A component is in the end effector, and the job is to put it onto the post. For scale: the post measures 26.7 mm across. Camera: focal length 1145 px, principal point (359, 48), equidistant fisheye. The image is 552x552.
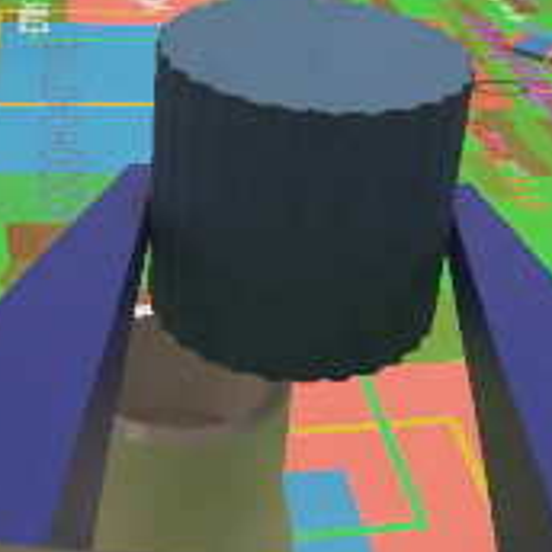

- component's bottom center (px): (292, 295)
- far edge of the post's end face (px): (185, 304)
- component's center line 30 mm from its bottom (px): (316, 52)
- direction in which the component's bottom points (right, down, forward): [-0.11, 0.93, 0.35]
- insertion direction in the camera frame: [-0.11, 0.93, 0.35]
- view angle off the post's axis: 53°
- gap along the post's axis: 7.4 mm
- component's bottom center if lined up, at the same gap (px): (178, 314)
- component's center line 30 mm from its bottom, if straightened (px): (316, 52)
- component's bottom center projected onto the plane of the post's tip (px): (287, 347)
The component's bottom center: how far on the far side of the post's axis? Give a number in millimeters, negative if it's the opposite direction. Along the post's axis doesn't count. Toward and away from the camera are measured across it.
5.4
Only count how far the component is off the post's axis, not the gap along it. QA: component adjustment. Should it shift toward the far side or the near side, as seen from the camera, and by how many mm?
Near side, 5.4 mm
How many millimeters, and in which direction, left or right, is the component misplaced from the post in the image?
12.6 mm, right
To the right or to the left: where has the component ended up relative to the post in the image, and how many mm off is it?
To the right, 12.6 mm
